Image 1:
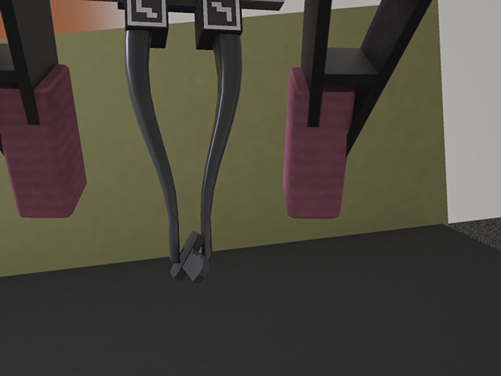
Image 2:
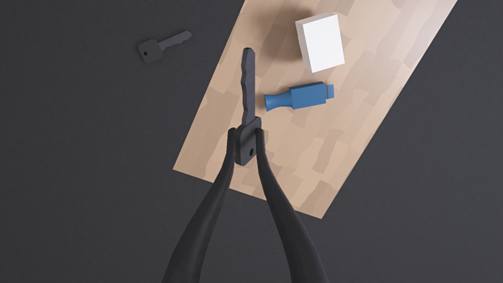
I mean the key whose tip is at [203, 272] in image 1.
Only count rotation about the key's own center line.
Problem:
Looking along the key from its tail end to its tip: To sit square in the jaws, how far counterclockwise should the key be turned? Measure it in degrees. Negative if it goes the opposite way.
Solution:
-30
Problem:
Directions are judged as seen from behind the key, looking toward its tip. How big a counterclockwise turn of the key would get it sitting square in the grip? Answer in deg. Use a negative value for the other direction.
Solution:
-30
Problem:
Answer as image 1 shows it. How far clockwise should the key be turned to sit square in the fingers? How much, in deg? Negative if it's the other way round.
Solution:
-30
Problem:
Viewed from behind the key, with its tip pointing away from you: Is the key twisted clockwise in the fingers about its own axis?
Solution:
No
